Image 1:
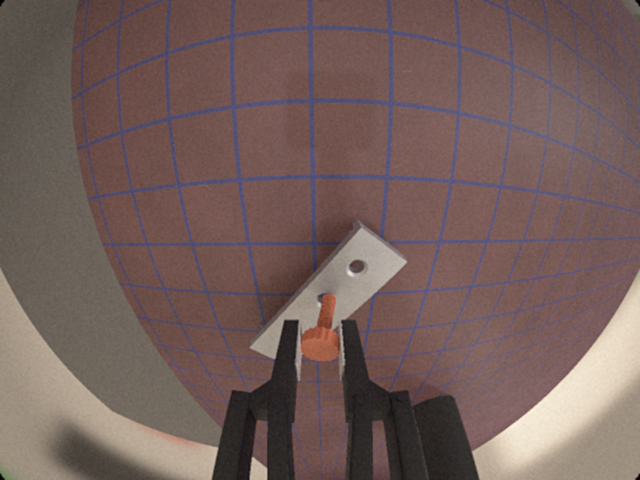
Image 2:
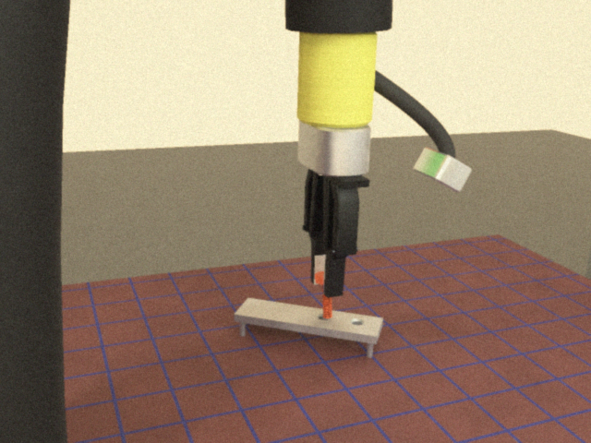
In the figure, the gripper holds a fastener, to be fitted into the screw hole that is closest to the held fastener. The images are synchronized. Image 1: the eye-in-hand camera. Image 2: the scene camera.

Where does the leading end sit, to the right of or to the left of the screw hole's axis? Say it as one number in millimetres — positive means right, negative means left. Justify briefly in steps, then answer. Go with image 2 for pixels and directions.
Leading end at (327, 317), screw hole at (323, 316)
Gap along the axis ≈ 0.7 mm
Pushed straight in, it lands at (327, 317)
Its miss has a component of 3.9 px right
Scale that way ≈ 1.18 px/mm
Offset = 3.9 / 1.18 = 3.3 mm
Answer: 3.3
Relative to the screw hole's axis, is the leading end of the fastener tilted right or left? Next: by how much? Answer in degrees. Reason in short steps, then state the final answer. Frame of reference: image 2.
Leading end at (327, 317)
10 mm back along its center line: (327, 305)
If it were straight, that would be at (328, 306)
The difference has a component of 0.9 px left
At about 1.18 px/mm, that's 0.9 / 1.18 = 0.8 mm
Its back end leans asin(0.8 / 10) = 5° that way, so its leading end points right
Answer: Right, 5 deg
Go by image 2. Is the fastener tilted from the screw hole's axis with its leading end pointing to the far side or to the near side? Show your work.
Leading end at (327, 317)
10 mm back along its center line: (327, 305)
If it were straight, that would be at (328, 306)
The difference has a component of 0.7 px to the far side
At about 0.51 px/mm, that's 0.7 / 0.51 = 1.4 mm
Its back end leans asin(1.4 / 10) = 8° that way, so its leading end points to the near side
Answer: Near side
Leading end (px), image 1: (329, 298)
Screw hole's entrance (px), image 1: (324, 300)
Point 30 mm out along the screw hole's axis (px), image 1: (325, 340)
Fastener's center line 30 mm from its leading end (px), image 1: (321, 337)
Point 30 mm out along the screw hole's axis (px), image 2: (325, 284)
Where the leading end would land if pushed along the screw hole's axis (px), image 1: (329, 297)
